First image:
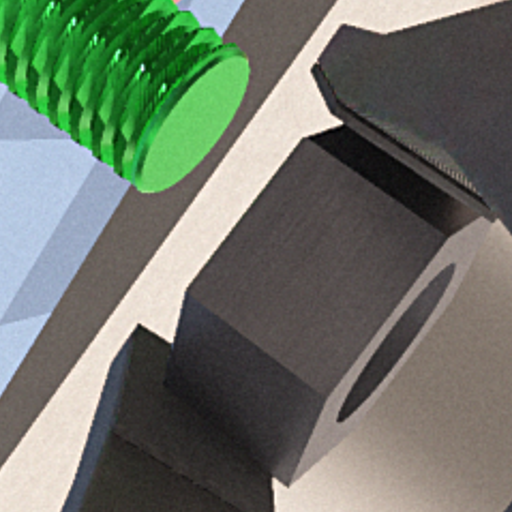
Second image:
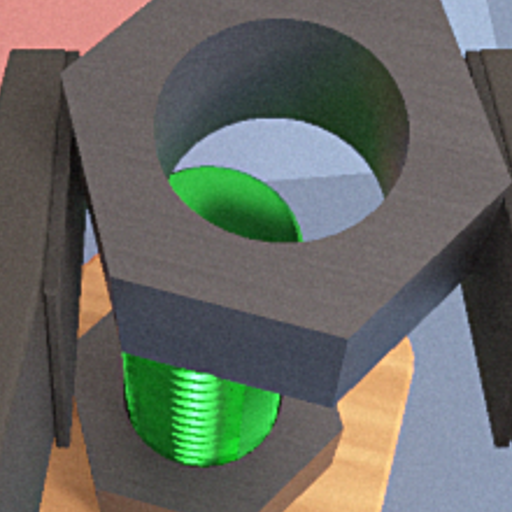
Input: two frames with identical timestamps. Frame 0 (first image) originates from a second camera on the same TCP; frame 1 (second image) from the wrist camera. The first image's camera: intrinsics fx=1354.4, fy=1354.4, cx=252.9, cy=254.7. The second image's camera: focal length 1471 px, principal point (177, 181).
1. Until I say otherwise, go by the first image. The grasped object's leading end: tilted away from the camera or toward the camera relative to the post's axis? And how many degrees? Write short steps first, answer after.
Leading end at (267, 248)
10 mm back along its center line: (342, 303)
If it were straight, that would be at (341, 305)
The difference has a component of 0.1 px toward the camera
At about 1.65 px/mm, that's 0.1 / 1.65 = 0.1 mm
Its back end leans asin(0.1 / 10) = 1° that way, so its leading end points away from the camera
So: away, 1 degree

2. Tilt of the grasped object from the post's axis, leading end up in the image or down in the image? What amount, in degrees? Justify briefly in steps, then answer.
Leading end at (267, 248)
10 mm back along its center line: (342, 303)
If it were straight, that would be at (341, 305)
The difference has a component of 2.0 px up in the image
At about 9.62 px/mm, that's 2.0 / 9.62 = 0.2 mm
Its back end leans asin(0.2 / 10) = 1° that way, so its leading end points down in the image
So: down, 1 degree

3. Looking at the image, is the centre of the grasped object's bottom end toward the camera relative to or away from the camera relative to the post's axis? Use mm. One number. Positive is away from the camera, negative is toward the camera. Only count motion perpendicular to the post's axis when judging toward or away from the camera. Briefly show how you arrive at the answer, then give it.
The first image: leading end at (267, 248), post at (196, 125)
The second image: leading end at (273, 217), post at (209, 247)
Let g be the gap along the axis, d the offset away from the first image's camera, and s the offset downward in the first image
s ≈ 6.0 mm
In the first image it looks 13.7 mm out along the axis: 0.94 g + 0.33 d - 0.01 s = 13.7
In the second image it looks 3.0 mm out along the axis: 0.41 g + 0.91 d - 0.11 s = 3.0
Solving: g = 15.7 mm, d = -3.1 mm
So: -3.1

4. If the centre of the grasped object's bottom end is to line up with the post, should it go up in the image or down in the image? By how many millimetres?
up, 6.0 mm
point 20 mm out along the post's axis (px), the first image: (338, 231)
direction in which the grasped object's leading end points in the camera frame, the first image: [-0.78, -0.58, 0.25]
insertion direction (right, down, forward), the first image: [-0.77, -0.59, 0.24]
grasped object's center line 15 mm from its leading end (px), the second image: (280, 138)
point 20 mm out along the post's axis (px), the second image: (213, 156)
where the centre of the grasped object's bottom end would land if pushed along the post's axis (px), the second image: (264, 283)
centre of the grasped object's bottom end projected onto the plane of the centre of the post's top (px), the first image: (156, 163)
